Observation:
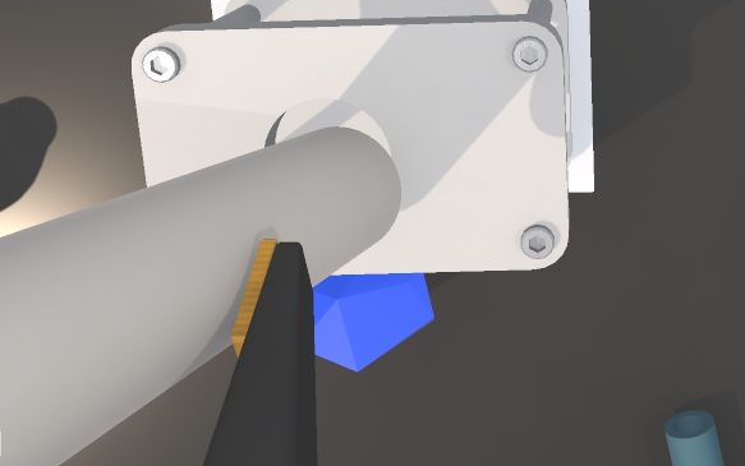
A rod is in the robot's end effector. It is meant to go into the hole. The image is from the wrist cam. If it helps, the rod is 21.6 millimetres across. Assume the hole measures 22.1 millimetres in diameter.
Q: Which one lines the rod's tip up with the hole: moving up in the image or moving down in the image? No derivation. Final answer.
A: up

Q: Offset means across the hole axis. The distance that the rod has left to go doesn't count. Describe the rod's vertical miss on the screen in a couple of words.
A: Too far down

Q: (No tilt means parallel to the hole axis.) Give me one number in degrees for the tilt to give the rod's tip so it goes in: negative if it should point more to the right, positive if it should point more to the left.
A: +8.3°

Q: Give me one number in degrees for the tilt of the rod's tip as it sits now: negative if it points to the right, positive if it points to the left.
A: -8.3°

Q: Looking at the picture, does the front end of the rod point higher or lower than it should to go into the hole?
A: lower

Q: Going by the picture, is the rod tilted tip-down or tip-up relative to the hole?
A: tip-down
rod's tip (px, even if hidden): (341, 189)
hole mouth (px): (327, 160)
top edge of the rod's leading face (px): (341, 132)
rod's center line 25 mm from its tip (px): (279, 220)
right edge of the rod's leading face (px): (396, 190)
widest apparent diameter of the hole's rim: 129 px
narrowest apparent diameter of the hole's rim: 119 px
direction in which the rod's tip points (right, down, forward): [0.15, -0.11, 0.98]
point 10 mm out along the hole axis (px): (313, 178)
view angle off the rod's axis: 23.4°
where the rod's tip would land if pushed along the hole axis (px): (348, 179)
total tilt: 11.5°
